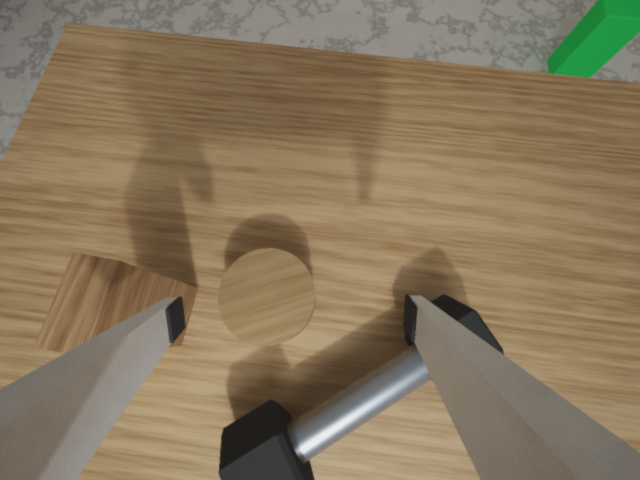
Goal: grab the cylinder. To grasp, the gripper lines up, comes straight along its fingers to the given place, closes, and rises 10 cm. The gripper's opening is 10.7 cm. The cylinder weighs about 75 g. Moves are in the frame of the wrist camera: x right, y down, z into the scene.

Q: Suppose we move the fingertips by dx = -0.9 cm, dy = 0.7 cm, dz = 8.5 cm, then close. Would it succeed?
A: Yes
